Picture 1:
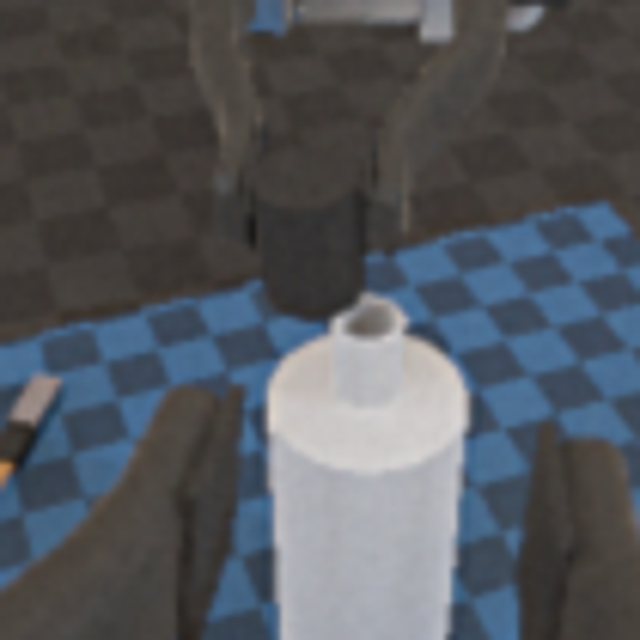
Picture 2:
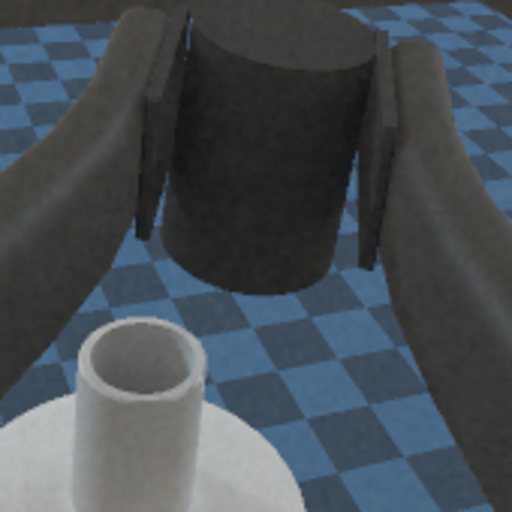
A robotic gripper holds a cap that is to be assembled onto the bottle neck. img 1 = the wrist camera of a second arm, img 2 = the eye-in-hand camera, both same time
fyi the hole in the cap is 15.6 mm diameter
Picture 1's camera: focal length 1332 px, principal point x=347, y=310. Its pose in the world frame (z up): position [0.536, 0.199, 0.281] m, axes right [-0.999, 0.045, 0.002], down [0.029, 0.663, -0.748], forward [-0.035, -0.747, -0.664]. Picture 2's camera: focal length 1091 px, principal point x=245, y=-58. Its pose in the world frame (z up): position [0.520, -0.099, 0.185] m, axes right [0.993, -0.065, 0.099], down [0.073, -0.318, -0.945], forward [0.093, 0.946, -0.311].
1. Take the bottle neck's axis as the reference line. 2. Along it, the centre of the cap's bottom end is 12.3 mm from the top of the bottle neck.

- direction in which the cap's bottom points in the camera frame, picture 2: [-0.16, 0.94, 0.32]
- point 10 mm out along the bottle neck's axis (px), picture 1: x=369, y=280

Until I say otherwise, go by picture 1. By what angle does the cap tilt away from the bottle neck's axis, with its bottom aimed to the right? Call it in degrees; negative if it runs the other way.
3

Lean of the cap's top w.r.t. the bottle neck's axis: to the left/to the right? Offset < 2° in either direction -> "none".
left
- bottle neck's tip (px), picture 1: x=368, y=319
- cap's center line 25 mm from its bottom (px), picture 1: x=305, y=182
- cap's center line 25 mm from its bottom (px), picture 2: x=283, y=39

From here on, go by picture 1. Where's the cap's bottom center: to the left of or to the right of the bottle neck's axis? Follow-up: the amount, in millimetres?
left, 10.4 mm

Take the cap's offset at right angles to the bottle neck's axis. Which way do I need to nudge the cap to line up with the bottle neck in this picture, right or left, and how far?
Right, 10.4 mm
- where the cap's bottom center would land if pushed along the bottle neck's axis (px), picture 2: x=235, y=333
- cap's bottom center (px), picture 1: x=315, y=288
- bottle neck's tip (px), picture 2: x=143, y=356

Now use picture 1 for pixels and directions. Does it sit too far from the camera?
No.
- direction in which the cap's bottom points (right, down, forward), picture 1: [0.05, 0.75, 0.66]
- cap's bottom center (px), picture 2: x=246, y=241
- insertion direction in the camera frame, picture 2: [-0.10, 0.95, 0.31]

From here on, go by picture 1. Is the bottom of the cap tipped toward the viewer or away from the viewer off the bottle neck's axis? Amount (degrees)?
toward, 1°
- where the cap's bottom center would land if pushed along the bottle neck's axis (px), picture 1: x=316, y=336
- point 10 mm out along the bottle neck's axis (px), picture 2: x=149, y=280

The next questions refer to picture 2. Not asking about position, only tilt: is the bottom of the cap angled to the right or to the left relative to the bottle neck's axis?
left

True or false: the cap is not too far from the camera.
False

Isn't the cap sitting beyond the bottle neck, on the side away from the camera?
Yes

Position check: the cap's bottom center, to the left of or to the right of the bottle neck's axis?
right
